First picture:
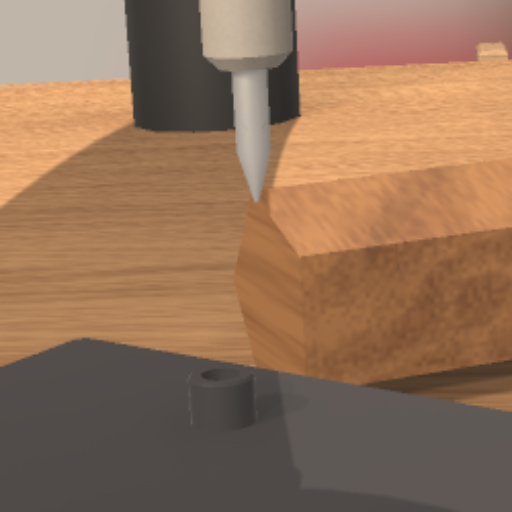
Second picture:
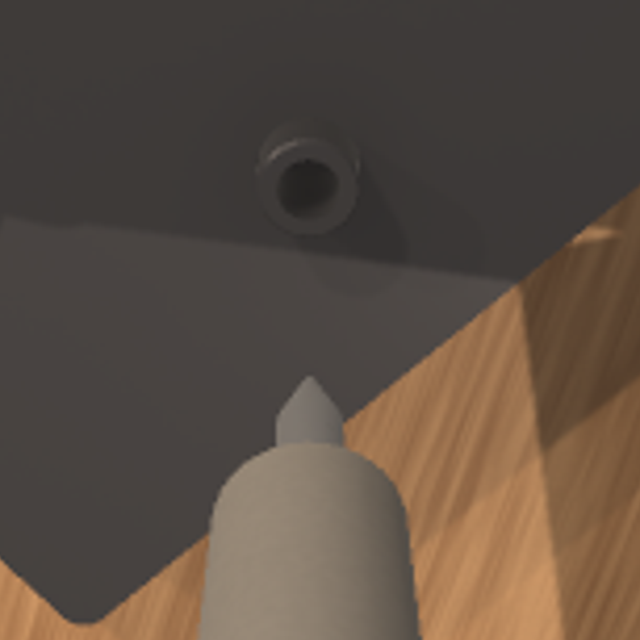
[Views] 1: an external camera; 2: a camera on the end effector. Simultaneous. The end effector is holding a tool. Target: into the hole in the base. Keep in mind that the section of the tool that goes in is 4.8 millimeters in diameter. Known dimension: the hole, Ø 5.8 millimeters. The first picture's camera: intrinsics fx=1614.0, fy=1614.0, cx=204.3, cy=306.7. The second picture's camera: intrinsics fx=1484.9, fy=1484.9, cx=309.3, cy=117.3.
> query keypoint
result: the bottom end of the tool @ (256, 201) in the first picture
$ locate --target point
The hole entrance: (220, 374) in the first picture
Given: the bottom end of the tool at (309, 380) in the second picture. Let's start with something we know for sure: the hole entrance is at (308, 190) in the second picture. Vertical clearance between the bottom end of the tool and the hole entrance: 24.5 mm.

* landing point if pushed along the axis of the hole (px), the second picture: (309, 259)
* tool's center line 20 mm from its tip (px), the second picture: (309, 525)
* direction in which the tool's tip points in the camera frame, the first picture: [0.07, 0.96, 0.26]
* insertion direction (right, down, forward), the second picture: [0.00, -0.28, 0.96]
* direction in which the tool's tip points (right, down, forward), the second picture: [0.00, -0.28, 0.96]
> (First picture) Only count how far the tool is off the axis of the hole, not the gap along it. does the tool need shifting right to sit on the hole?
no
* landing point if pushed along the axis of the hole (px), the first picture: (266, 368)
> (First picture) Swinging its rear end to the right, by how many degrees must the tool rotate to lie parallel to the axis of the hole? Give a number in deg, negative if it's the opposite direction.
0
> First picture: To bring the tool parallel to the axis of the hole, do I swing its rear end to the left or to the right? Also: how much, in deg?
0°
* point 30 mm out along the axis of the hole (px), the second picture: (308, 330)
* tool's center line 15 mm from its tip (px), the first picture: (250, 93)
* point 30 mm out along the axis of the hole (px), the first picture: (207, 166)
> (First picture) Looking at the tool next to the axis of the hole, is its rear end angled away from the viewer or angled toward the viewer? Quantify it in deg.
0°
